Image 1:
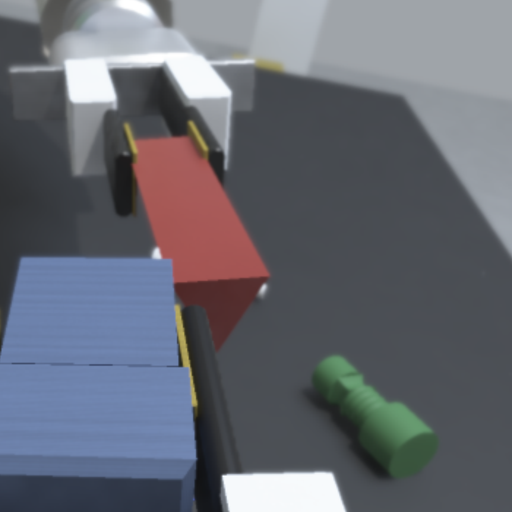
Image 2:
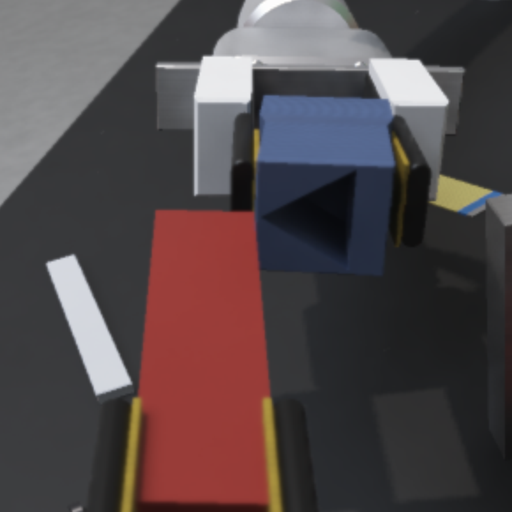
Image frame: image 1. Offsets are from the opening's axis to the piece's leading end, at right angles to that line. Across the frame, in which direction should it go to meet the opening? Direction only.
left

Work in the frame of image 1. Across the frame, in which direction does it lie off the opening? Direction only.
right

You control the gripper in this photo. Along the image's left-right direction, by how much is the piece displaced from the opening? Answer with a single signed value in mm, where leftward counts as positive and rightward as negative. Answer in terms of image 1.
-25.8 mm

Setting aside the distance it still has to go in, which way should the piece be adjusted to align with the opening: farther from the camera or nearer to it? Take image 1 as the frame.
Nearer

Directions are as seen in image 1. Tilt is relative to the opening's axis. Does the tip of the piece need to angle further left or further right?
Further left

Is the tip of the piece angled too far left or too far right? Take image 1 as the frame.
Too far right

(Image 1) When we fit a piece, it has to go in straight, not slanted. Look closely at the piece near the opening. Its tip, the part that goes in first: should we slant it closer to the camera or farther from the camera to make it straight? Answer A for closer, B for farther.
B
